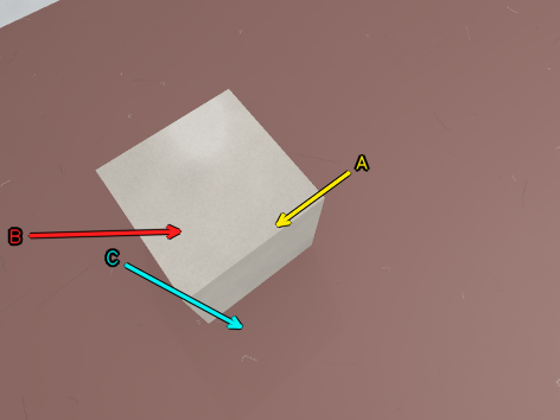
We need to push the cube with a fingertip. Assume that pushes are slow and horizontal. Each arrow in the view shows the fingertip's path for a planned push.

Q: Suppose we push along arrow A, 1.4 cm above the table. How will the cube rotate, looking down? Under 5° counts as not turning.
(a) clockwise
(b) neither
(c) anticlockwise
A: a
